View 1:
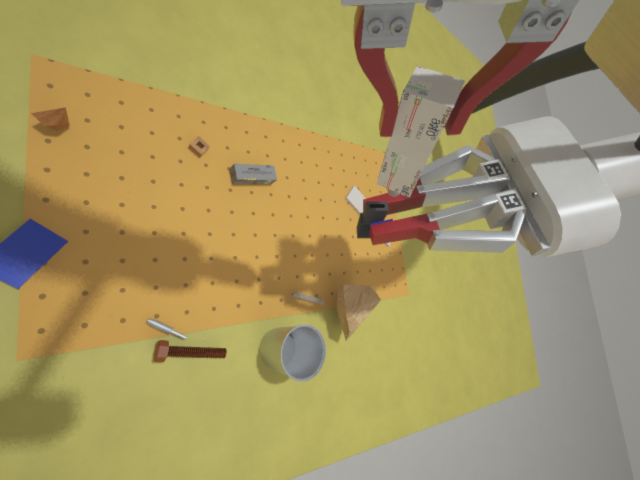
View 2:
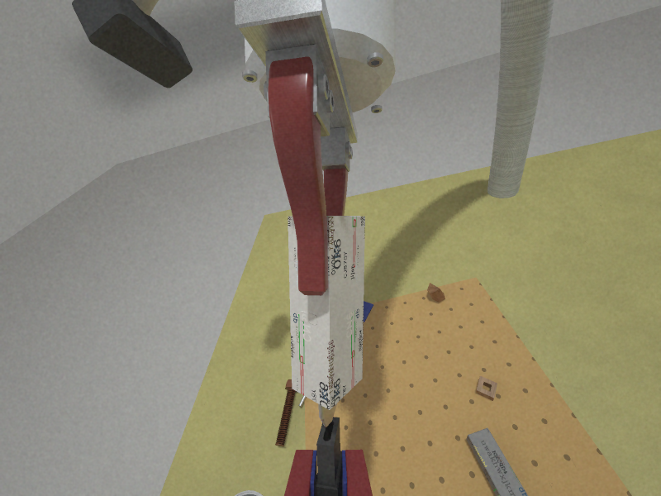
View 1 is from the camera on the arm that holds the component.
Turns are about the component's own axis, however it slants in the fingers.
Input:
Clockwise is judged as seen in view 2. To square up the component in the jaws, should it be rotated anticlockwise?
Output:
yes

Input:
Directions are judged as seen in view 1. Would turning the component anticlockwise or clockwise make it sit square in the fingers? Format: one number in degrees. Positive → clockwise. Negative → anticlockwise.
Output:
-27

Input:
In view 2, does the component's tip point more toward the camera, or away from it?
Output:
away
